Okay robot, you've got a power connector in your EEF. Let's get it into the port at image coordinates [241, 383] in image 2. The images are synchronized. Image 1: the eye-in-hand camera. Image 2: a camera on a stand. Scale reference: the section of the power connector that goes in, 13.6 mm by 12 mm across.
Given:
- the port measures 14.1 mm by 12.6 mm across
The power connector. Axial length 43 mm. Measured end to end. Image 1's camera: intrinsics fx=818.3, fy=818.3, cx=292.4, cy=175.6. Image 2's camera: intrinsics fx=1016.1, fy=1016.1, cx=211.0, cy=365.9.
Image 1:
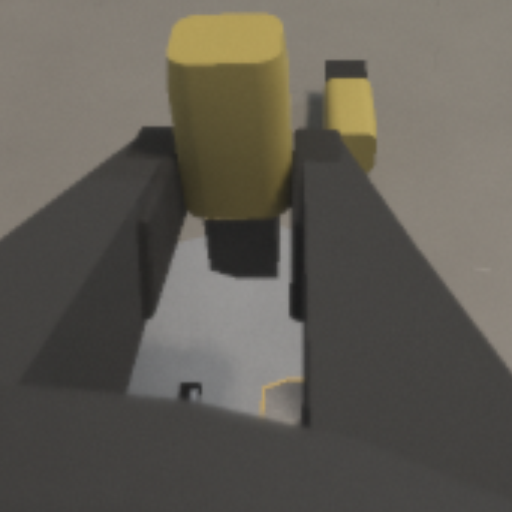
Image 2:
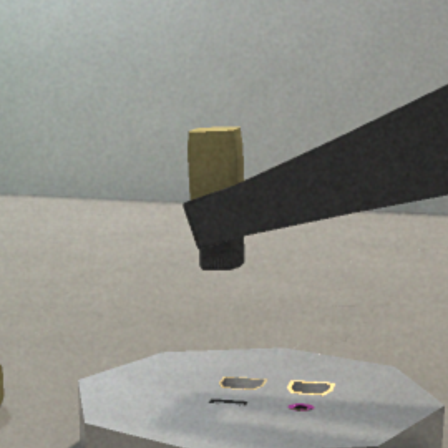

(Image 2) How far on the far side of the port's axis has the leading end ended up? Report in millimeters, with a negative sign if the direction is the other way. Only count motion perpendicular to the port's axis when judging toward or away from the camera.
-7.9
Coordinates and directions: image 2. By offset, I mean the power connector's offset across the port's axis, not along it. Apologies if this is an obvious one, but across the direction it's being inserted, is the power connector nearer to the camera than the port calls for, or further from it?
nearer
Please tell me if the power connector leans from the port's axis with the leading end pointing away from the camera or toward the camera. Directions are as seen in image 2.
Away
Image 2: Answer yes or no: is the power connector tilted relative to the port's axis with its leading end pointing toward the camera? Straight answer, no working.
No
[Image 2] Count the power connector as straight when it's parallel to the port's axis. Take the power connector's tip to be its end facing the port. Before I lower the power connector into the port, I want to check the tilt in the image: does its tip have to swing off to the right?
No
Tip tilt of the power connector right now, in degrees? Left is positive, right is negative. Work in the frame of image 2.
-3°
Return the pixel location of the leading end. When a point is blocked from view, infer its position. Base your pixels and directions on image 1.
(246, 251)
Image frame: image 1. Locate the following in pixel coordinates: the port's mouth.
(294, 410)
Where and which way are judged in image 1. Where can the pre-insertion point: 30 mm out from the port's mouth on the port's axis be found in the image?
(296, 318)
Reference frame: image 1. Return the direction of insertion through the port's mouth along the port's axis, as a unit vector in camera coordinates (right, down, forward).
[-0.01, 0.75, 0.66]
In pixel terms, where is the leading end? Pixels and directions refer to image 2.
(220, 266)
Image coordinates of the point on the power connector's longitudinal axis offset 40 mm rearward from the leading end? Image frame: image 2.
(215, 140)
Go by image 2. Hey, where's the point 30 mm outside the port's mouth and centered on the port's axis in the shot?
(242, 297)
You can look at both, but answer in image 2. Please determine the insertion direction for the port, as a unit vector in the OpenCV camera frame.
[0.00, 0.96, 0.26]
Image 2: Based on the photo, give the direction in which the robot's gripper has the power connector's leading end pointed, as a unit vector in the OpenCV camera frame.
[0.05, 0.95, 0.30]
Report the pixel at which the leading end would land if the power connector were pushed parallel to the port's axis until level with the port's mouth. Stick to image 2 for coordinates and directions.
(220, 389)
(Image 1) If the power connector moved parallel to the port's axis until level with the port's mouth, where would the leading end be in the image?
(251, 386)
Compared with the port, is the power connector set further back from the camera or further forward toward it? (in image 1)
Further back
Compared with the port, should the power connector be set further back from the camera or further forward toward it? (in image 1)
Further forward
